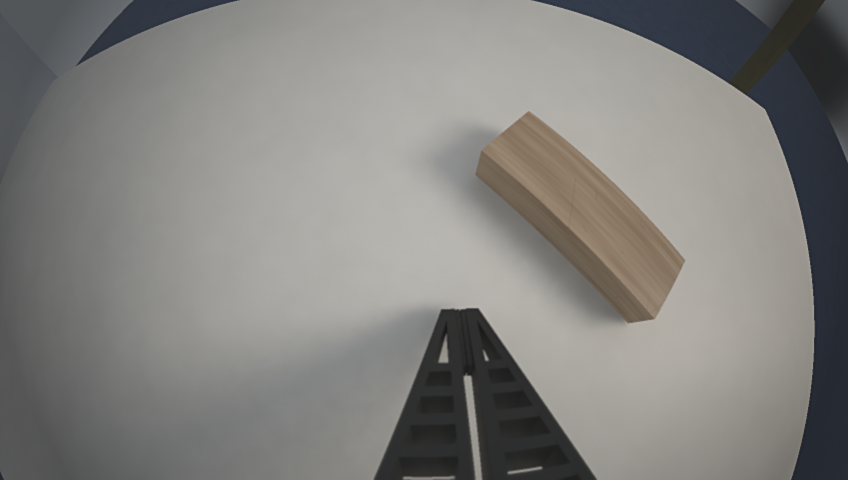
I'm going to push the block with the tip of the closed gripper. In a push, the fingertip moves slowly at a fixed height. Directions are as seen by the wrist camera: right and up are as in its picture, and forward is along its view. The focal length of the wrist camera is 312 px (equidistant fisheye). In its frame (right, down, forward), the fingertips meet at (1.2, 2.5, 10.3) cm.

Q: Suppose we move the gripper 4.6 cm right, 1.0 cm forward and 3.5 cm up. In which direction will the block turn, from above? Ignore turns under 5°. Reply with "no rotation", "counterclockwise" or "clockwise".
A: clockwise

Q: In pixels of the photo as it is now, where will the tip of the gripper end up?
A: (571, 215)

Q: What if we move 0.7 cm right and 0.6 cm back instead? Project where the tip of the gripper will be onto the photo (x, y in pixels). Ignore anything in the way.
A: (482, 318)
